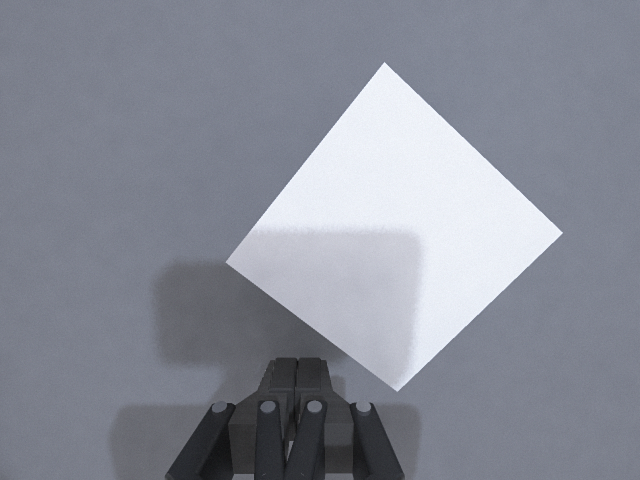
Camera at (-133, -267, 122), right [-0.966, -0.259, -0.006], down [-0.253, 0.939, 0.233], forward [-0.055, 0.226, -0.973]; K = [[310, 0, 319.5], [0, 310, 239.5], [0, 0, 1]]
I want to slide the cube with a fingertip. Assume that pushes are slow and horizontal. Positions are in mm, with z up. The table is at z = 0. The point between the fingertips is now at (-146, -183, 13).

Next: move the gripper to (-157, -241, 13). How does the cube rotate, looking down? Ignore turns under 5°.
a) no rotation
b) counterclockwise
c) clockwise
b

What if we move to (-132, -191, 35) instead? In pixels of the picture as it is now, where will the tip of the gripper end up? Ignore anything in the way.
(257, 396)

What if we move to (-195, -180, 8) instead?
(407, 404)

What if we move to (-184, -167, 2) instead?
(373, 412)

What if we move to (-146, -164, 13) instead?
(287, 419)

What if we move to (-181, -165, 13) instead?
(368, 436)
